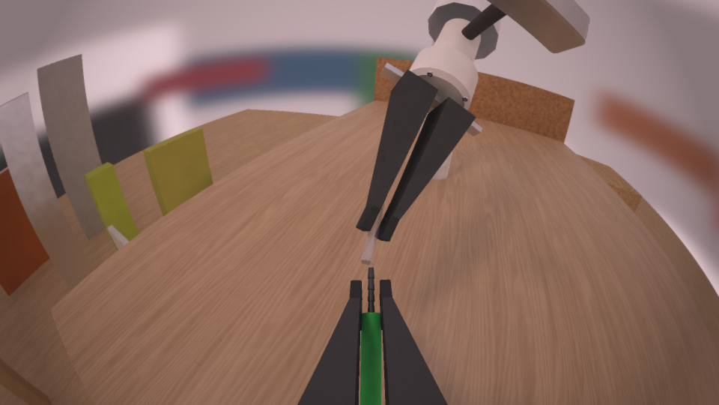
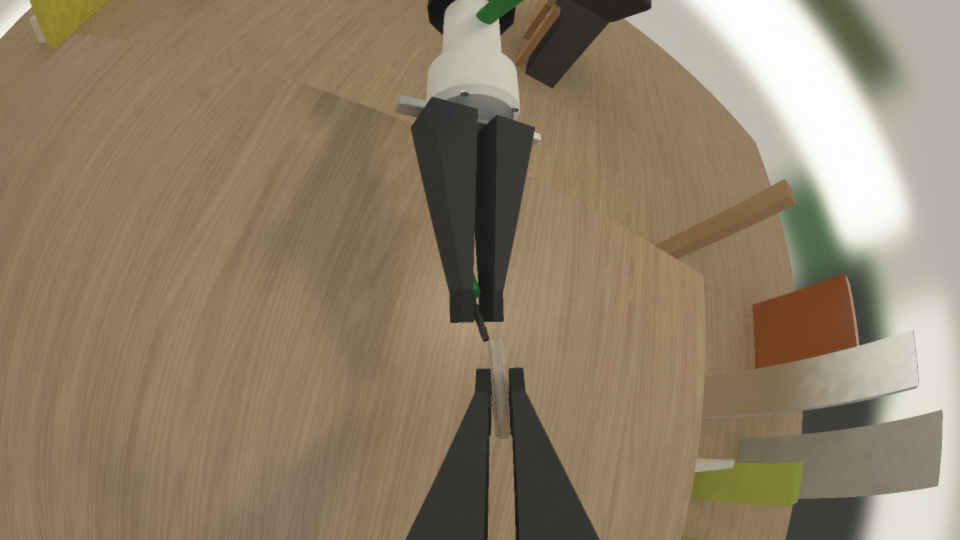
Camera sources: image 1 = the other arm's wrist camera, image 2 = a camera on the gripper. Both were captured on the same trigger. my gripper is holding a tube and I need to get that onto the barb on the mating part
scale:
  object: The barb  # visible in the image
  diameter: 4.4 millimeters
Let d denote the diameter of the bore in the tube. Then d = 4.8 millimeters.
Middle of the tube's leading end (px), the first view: [366, 262]
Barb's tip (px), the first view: [371, 268]
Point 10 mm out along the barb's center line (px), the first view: [370, 253]
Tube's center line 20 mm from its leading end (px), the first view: [372, 236]
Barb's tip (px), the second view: [486, 340]
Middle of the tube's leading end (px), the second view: [495, 342]
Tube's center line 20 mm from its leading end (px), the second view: [498, 379]
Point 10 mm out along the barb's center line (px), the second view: [492, 356]
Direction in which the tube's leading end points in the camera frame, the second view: [-0.06, -0.77, 0.64]
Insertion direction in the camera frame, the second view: [-0.29, -0.73, 0.62]
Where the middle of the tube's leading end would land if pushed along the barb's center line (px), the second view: [493, 337]
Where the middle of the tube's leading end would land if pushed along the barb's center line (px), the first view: [366, 267]

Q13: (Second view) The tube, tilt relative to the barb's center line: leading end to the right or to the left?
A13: Right

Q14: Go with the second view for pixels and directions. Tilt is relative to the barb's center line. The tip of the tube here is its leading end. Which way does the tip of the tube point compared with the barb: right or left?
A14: Right

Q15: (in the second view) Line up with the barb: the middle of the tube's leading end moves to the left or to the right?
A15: Left
